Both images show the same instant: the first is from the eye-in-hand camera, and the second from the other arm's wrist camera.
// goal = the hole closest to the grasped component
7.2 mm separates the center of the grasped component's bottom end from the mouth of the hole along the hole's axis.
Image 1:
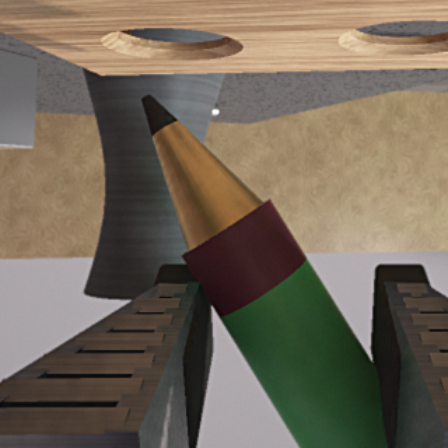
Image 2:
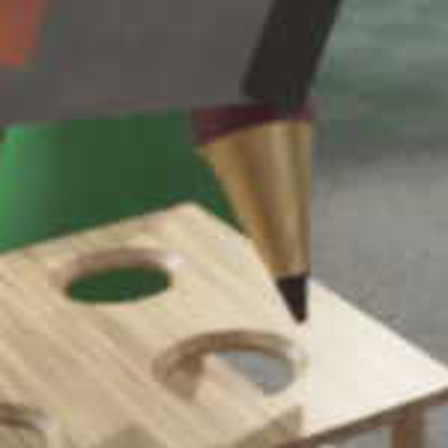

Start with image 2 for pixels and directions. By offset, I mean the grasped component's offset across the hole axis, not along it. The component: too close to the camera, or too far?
Too close
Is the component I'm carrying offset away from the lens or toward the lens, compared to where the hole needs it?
It's offset toward the lens.
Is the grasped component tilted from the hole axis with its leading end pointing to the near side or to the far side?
Near side
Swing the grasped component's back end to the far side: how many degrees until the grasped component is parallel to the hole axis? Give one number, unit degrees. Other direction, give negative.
-31.2
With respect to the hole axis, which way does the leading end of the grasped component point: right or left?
Right
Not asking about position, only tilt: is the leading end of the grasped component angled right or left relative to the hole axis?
Right
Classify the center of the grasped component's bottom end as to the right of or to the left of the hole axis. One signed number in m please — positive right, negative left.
0.0104
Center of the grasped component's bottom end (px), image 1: [145, 97]
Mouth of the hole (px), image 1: [173, 45]
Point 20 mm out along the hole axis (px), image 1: [171, 168]
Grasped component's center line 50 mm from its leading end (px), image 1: [298, 342]
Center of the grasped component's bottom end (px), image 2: [301, 324]
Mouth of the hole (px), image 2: [230, 365]
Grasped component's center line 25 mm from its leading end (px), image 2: [260, 150]
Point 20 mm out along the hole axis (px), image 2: [220, 235]
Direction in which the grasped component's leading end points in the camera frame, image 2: [0.21, 0.97, -0.10]
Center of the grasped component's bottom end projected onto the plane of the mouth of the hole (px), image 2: [304, 369]
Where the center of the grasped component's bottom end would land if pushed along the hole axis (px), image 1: [146, 56]
